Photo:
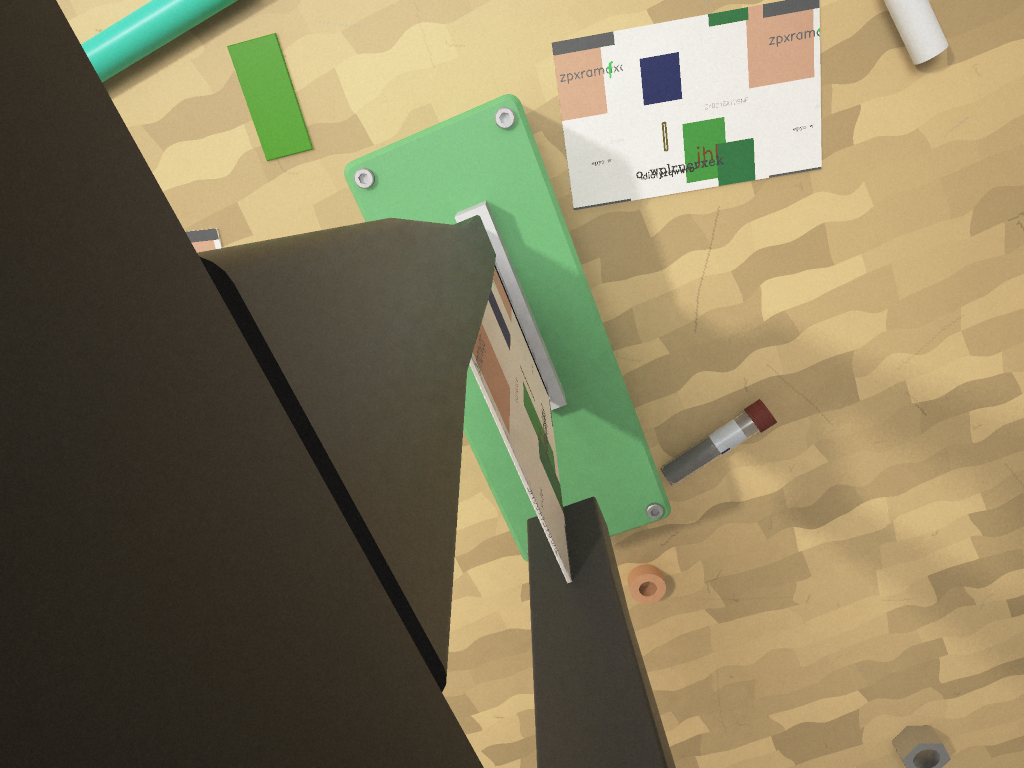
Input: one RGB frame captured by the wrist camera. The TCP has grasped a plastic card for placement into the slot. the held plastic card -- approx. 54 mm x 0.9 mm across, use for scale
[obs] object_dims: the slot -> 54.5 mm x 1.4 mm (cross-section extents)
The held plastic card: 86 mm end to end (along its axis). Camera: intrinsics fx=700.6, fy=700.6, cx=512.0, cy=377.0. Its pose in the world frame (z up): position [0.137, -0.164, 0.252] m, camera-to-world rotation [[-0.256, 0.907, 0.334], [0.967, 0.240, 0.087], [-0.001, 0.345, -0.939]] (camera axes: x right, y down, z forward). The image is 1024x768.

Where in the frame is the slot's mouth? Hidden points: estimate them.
(513, 315)
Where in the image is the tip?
(513, 317)
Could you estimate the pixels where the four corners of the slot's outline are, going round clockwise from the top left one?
(474, 228), (479, 226), (548, 395), (544, 397)
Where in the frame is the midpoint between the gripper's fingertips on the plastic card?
(512, 397)
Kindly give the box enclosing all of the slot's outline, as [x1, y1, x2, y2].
[474, 226, 548, 397]
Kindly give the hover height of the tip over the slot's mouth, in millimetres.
1 mm
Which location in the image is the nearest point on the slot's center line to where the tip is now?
(513, 316)
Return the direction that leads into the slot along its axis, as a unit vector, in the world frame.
[0.00, 0.00, -1.00]
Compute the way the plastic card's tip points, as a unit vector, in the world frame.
[0.00, 0.00, -1.00]
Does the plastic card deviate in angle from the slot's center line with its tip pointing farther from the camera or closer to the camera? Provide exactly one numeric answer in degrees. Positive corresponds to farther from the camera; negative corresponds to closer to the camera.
0
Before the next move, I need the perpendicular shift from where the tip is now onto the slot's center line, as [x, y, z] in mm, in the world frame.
[-0.1, -0.2, 0.0]
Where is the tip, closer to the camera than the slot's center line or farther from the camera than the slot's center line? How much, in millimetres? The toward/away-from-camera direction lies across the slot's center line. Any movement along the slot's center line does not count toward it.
0 mm
